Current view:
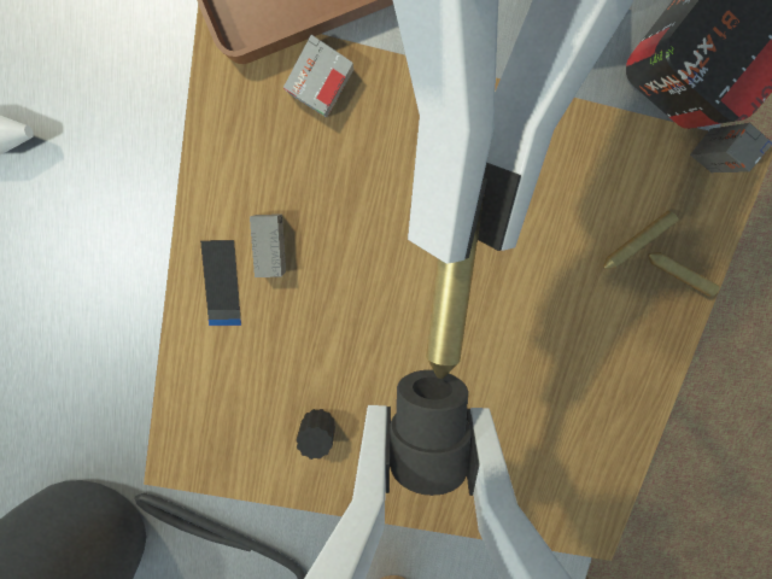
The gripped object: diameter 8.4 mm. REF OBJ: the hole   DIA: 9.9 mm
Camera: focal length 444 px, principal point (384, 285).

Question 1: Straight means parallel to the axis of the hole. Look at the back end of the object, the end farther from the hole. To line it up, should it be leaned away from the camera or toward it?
Toward it
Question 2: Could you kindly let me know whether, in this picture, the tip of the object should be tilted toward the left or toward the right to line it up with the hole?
The tip should be tilted toward the right.
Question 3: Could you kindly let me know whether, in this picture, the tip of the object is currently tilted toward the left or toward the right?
The tip is tilted toward the left.
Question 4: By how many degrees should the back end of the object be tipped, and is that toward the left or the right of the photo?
4°, toward the left.
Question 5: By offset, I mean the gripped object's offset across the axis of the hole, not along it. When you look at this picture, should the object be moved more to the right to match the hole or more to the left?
left
